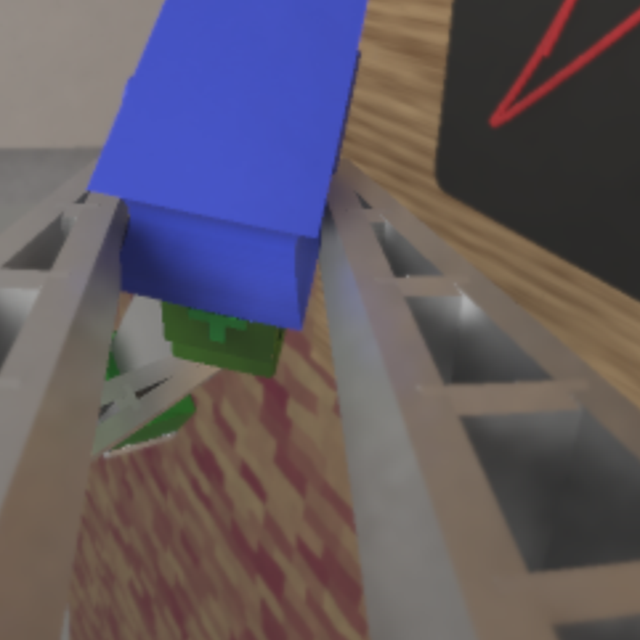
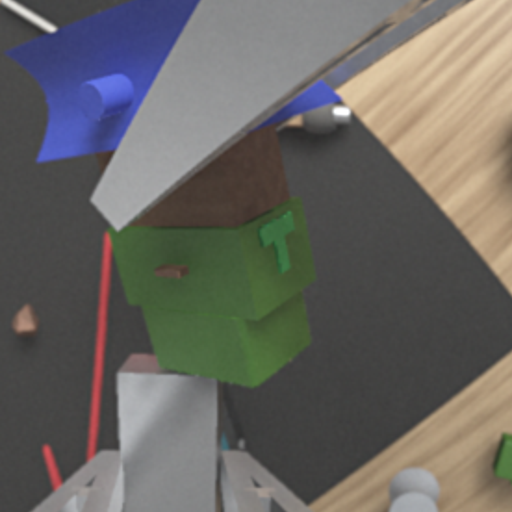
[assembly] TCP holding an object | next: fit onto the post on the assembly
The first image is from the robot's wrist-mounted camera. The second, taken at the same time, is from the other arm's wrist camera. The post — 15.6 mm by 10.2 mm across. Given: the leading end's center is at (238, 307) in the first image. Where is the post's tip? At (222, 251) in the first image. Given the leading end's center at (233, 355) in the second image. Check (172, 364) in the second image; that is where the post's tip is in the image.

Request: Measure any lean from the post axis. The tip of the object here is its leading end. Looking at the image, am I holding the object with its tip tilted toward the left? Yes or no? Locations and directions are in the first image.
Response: No
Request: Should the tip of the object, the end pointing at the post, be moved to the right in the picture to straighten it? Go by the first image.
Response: No
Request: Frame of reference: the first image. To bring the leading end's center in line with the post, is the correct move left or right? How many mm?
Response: Left, 1.8 mm
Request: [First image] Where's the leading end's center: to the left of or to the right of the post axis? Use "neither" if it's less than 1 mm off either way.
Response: Right
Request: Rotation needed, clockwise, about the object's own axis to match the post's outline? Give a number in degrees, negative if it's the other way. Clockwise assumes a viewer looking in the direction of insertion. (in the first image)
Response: -36
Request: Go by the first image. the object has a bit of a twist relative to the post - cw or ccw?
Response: cw
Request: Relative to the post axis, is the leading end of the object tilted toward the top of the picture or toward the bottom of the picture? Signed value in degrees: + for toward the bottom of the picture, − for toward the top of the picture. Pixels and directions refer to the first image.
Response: 7
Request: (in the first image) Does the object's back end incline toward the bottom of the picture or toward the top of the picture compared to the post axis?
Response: Up
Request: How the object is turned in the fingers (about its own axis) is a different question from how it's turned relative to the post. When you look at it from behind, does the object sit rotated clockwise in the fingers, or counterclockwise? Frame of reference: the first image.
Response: clockwise
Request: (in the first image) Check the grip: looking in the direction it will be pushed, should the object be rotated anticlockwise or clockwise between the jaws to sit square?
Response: It should be rotated anticlockwise between the jaws.
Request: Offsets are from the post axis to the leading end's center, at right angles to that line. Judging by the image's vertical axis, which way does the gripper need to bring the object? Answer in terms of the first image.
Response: Up
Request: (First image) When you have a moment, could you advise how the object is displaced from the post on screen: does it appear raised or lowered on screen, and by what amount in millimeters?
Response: Lowered, 10.1 mm
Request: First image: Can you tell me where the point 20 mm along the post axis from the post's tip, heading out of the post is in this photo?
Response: (260, 191)
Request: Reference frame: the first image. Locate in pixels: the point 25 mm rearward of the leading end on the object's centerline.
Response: (243, 211)
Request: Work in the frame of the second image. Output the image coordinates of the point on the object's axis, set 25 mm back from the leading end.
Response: (196, 199)
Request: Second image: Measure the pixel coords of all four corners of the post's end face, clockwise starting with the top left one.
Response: (131, 354), (223, 357), (217, 376), (117, 372)
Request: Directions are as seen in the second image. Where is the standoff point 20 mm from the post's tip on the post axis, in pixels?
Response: (170, 240)
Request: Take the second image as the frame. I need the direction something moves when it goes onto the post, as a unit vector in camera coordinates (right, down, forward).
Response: [0.01, 0.94, 0.35]
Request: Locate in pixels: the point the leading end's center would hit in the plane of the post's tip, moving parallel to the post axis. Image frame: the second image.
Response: (233, 371)
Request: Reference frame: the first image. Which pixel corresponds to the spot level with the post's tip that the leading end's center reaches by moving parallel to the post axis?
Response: (233, 314)
